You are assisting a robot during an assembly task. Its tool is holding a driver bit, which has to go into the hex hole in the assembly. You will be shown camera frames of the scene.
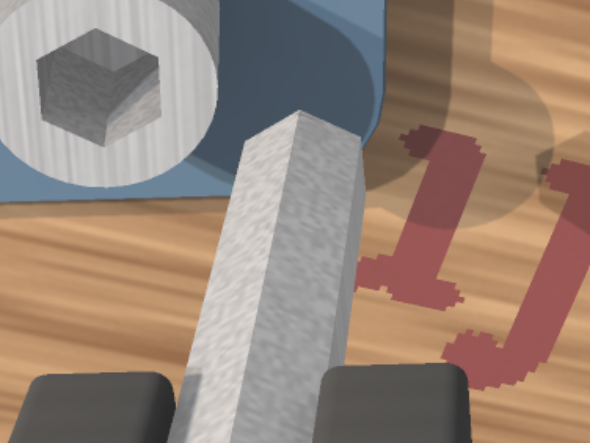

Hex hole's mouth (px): (99, 88)
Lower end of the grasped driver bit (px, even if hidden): (306, 164)
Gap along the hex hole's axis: 6 mm

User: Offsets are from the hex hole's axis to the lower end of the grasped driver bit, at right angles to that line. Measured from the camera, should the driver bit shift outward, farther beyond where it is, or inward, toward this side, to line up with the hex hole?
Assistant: Inward
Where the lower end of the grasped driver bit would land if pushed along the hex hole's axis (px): (304, 119)
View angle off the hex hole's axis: 30°

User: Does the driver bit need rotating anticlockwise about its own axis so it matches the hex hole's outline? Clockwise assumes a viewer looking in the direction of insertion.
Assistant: No

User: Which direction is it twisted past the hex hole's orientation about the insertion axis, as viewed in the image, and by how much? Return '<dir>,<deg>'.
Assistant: counterclockwise,5

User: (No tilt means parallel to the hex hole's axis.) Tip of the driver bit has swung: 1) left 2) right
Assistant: 2

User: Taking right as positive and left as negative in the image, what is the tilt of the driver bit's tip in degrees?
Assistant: 7°
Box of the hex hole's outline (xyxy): [37, 31, 161, 144]

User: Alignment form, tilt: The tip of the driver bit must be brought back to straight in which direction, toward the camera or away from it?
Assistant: The tip must be brought back 2° toward the camera.

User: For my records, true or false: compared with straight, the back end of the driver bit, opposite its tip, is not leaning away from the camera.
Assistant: True
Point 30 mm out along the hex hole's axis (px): (61, 353)
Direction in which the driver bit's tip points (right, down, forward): [0.04, -0.44, 0.90]
